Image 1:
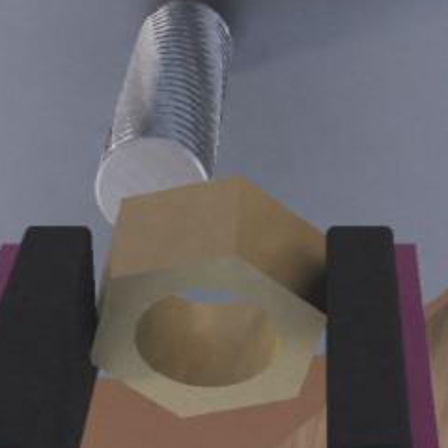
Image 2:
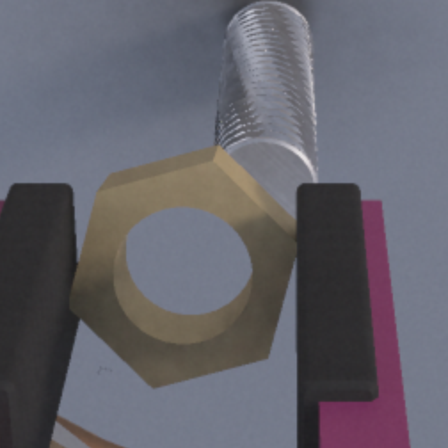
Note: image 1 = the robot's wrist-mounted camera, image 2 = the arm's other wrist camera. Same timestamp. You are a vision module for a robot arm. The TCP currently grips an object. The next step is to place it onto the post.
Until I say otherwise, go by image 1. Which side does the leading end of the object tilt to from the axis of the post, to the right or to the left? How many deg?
left, 3°
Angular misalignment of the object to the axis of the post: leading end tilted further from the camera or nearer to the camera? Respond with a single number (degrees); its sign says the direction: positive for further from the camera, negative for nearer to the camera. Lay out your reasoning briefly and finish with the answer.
If it were straight, the object would be seen about 29° from end-on
It's seen about 46° from end-on
Its back end leans 46 - 29 = 17° further from the camera, so its leading end points nearer to the camera
Final answer: -17
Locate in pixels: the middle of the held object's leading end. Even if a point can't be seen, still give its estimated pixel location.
(212, 257)
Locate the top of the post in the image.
(152, 191)
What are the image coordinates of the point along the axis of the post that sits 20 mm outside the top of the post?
(130, 290)
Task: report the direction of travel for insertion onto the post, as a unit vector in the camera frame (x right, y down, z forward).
[0.00, -0.39, 0.92]
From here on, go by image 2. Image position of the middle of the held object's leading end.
(190, 251)
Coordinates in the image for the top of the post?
(263, 188)
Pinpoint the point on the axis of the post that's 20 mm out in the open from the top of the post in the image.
(259, 285)
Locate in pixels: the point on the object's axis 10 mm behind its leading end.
(182, 275)
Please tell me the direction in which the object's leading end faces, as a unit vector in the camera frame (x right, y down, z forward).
[0.00, -0.10, 1.00]
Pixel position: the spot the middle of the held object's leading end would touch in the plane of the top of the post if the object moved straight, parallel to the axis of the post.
(198, 187)
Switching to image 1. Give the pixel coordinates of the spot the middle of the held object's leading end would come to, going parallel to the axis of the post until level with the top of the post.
(221, 192)
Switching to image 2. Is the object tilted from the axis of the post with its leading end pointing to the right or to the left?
right
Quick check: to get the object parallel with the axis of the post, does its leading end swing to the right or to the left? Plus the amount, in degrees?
left, 2°
